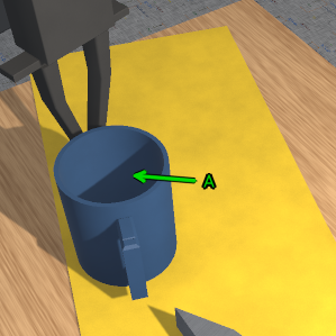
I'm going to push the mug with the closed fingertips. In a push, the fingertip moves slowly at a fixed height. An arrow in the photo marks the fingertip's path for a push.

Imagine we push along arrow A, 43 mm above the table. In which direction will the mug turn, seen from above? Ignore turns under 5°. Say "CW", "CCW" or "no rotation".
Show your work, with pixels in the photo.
The push goes from (194, 180) to (135, 175).
In the photo, it goes mostly left.
The center of mass is at (122, 219).
The push's line passes above the center of mass.
Pushing left, above the center of mass, turns it counterclockwise.
Answer: CCW
